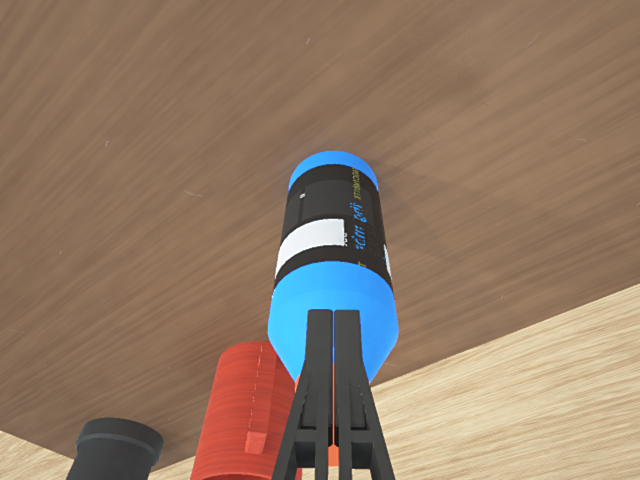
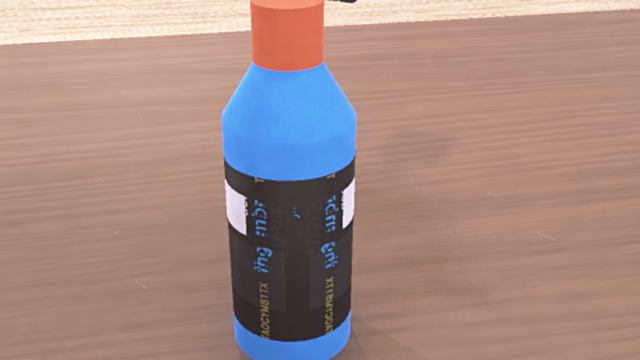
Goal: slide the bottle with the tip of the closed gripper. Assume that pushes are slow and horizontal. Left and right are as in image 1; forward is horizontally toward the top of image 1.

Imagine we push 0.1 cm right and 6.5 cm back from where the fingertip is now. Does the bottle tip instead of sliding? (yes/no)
yes
